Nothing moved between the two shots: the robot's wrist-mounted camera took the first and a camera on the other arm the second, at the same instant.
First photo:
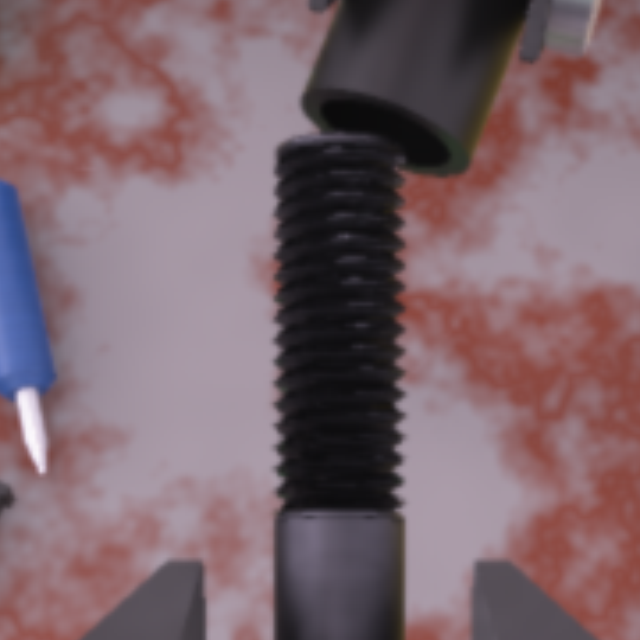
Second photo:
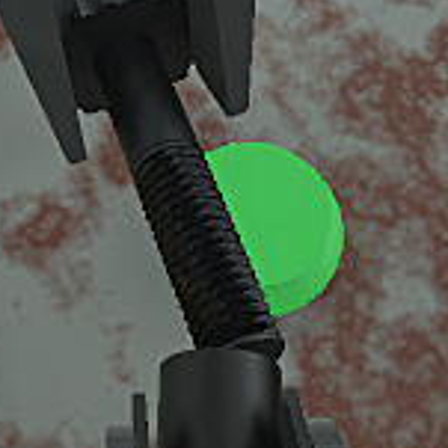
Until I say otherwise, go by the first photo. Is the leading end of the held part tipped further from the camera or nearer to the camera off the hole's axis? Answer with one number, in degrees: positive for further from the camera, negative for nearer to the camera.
-2

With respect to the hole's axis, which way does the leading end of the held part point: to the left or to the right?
Left

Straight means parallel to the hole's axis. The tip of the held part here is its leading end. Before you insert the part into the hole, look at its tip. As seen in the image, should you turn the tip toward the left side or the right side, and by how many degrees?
The right side, 21 degrees

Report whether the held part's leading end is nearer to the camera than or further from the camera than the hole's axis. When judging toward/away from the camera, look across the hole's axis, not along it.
Further

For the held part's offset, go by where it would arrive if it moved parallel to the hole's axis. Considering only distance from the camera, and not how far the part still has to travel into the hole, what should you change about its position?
Move it closer to the camera

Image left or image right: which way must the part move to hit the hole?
Image right

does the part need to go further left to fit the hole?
no
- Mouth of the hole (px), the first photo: (384, 133)
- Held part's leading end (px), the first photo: (339, 149)
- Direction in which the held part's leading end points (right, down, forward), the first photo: [0.00, -1.00, 0.08]
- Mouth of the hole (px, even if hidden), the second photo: (220, 371)
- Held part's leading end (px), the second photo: (246, 361)
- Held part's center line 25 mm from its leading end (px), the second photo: (174, 181)
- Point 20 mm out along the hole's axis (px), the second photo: (221, 206)
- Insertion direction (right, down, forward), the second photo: [-0.06, 0.75, -0.66]
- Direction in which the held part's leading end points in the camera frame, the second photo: [0.29, 0.66, -0.69]
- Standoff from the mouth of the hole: 1.8 mm
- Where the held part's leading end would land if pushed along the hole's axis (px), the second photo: (246, 377)
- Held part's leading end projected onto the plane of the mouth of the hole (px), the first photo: (348, 127)

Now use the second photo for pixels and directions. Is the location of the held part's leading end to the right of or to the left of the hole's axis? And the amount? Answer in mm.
Right, 2.9 mm
